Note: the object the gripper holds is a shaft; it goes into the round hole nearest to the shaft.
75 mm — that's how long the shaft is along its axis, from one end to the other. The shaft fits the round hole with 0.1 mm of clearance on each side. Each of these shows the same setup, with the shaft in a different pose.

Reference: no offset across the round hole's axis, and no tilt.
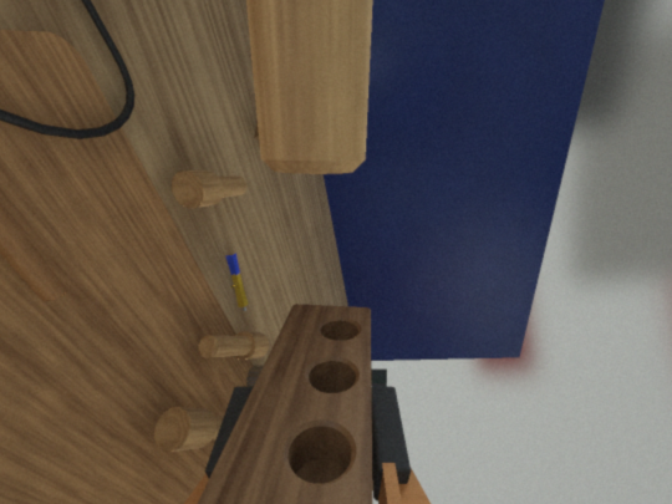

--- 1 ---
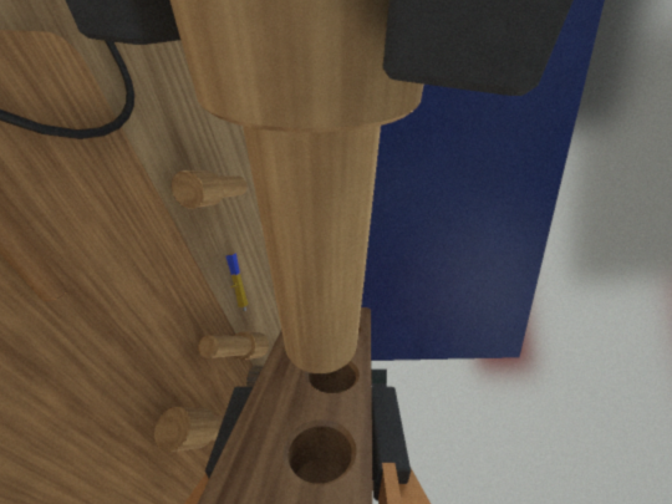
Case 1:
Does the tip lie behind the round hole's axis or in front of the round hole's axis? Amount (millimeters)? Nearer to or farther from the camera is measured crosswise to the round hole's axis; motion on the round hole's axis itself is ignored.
5.0 mm behind

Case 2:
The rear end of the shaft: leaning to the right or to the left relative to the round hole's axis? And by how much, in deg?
1° left

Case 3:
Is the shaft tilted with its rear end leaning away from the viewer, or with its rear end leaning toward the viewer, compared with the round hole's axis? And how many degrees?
20° toward

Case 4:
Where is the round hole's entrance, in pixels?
x=320, y=449

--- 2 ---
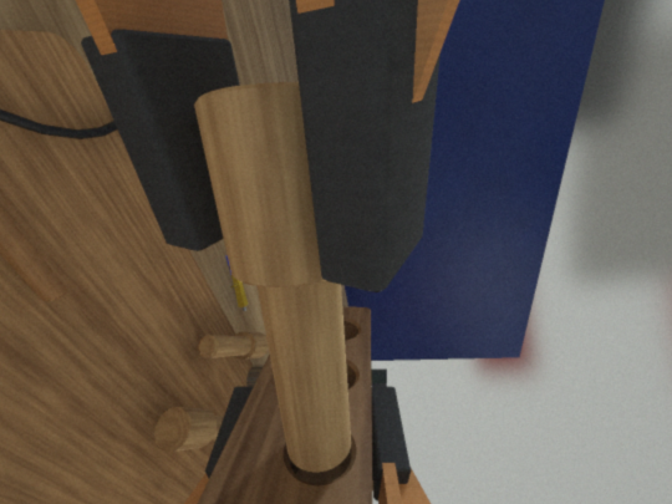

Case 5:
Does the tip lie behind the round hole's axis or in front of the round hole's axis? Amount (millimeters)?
0.0 mm

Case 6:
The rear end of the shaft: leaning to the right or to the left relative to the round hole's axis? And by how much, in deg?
4° left

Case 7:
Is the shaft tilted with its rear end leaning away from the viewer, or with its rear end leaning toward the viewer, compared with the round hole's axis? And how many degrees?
3° away

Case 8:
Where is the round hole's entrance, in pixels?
x=320, y=449

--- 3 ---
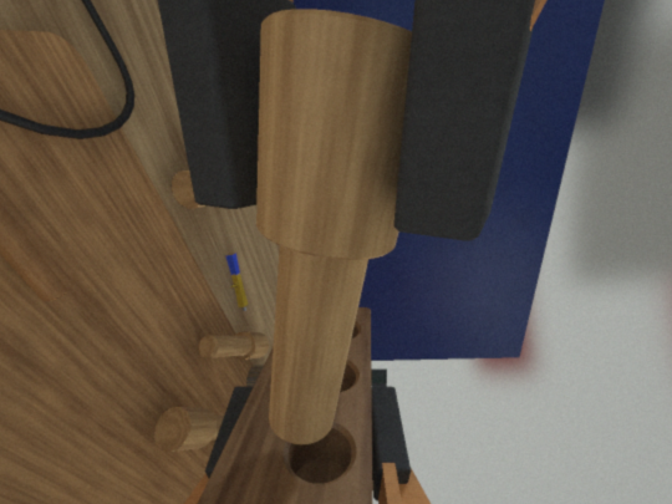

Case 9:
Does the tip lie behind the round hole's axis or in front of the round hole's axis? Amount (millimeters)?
3.2 mm behind

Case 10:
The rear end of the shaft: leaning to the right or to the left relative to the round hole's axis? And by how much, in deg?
8° right

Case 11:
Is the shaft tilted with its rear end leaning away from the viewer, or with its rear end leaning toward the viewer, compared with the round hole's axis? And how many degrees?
3° toward

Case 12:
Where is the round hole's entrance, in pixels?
x=320, y=449

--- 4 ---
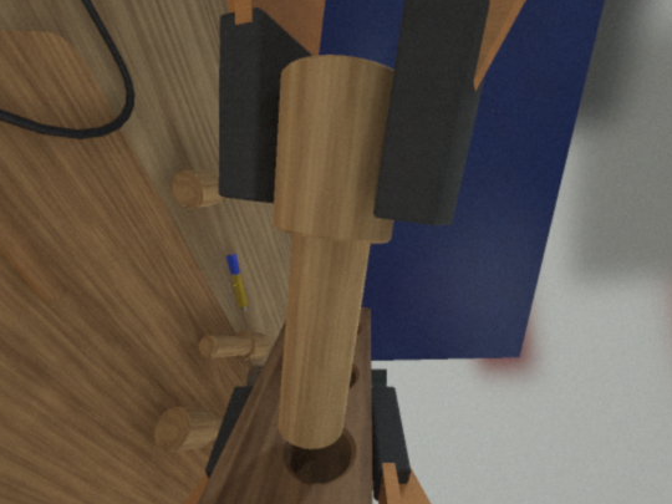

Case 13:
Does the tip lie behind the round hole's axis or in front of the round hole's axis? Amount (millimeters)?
1.5 mm behind

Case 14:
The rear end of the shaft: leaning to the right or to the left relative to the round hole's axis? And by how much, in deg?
7° right

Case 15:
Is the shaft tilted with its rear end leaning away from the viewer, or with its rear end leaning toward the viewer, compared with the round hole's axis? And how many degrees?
9° away

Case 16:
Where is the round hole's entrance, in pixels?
x=320, y=449

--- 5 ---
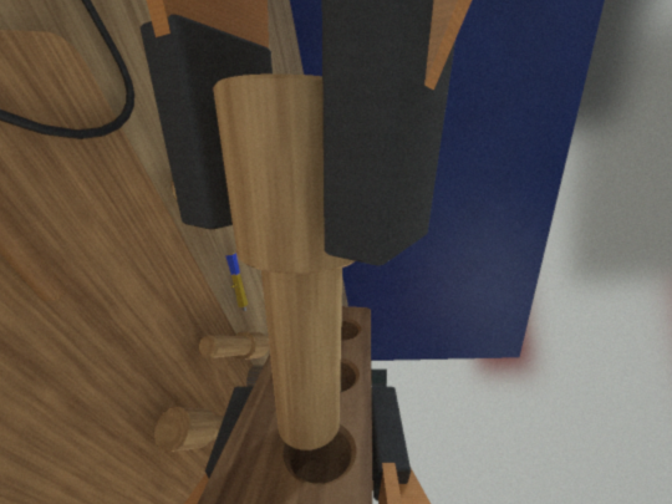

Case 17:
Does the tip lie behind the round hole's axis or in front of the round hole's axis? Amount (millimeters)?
5.2 mm behind

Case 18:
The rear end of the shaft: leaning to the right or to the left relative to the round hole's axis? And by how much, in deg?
0°

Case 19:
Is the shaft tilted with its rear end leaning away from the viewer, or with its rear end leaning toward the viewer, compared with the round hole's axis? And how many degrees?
0°

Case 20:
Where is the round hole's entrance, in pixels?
x=320, y=449

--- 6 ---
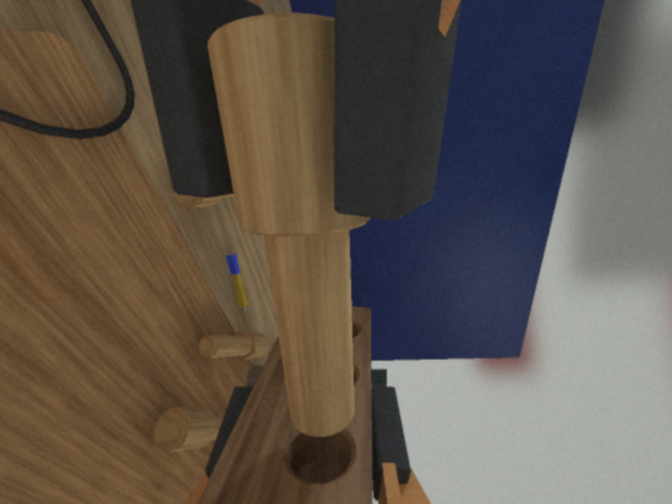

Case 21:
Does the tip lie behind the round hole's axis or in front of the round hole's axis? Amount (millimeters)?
3.6 mm behind

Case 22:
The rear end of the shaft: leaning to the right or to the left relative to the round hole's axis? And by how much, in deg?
3° left

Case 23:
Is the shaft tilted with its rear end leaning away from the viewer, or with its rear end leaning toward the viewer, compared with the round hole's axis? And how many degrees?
2° away

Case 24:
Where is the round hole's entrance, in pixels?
x=320, y=449
